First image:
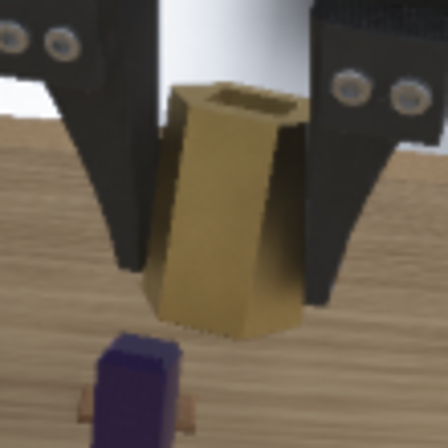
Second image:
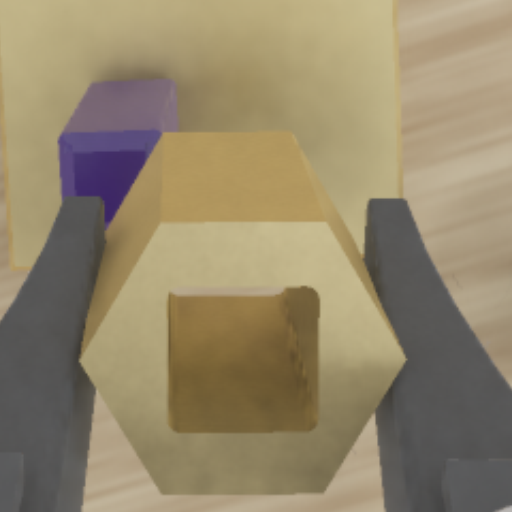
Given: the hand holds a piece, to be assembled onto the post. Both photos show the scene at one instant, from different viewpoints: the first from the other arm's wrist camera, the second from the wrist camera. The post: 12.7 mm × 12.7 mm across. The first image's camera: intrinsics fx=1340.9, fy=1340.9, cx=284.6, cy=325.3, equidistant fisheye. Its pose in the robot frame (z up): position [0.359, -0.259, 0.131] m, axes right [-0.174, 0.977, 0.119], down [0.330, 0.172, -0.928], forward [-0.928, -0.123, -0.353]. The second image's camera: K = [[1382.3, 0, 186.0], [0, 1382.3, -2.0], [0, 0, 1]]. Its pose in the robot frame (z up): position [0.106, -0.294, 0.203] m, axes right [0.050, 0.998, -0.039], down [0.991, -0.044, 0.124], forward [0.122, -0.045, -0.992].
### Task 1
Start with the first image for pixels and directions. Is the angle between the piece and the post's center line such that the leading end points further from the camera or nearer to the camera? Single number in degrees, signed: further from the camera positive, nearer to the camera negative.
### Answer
1
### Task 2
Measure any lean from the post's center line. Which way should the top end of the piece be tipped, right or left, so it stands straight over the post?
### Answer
It should be tipped left.
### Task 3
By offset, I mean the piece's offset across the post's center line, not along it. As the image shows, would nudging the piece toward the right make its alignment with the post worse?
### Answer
Yes
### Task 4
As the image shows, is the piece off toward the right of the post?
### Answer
Yes
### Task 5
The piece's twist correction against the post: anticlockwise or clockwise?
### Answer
The twist correction is anticlockwise.
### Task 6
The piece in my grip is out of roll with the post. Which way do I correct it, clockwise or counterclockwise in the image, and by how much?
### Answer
Counterclockwise, by 3°.
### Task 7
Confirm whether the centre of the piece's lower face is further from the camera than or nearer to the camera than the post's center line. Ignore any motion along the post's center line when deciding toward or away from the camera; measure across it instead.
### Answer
Nearer
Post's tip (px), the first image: (141, 344)
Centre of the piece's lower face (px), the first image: (219, 307)
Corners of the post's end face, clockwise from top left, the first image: (121, 329), (177, 339), (162, 360), (103, 350)
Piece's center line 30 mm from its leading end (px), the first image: (247, 135)
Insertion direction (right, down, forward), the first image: [-0.12, 0.93, 0.35]
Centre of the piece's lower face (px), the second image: (227, 238)
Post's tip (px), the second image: (111, 186)
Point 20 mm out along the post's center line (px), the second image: (93, 236)
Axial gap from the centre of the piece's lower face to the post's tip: 10.7 mm
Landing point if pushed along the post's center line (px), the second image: (228, 212)
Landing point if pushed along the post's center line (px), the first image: (213, 366)
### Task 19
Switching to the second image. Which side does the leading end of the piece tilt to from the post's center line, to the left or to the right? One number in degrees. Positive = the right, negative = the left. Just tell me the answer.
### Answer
-3
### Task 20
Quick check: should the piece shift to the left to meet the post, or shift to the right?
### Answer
It should shift to the left.
